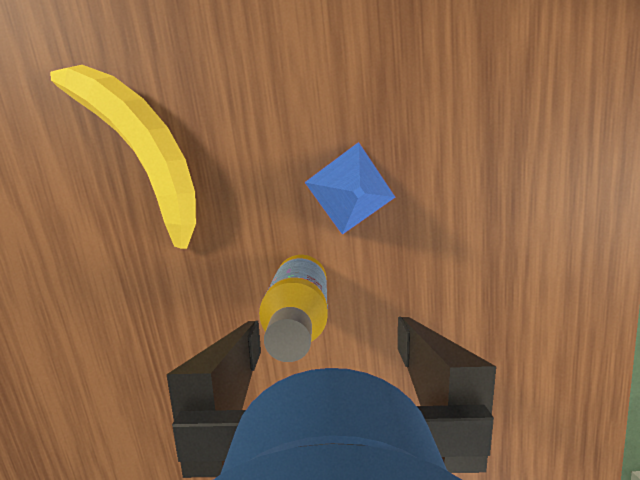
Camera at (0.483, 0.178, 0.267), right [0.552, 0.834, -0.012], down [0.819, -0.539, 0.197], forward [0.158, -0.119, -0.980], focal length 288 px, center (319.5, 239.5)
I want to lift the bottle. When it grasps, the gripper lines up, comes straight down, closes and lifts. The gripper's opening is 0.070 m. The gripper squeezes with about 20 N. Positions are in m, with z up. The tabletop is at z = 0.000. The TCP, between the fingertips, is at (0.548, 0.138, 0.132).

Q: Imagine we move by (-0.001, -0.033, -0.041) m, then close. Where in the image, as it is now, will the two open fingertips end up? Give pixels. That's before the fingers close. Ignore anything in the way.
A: (232, 327) and (337, 324)

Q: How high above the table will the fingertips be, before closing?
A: 0.092 m

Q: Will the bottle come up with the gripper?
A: Yes

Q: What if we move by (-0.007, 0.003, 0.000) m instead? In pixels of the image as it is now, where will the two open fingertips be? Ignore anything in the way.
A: (255, 322) and (394, 318)

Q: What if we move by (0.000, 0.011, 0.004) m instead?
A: (276, 328) and (419, 324)
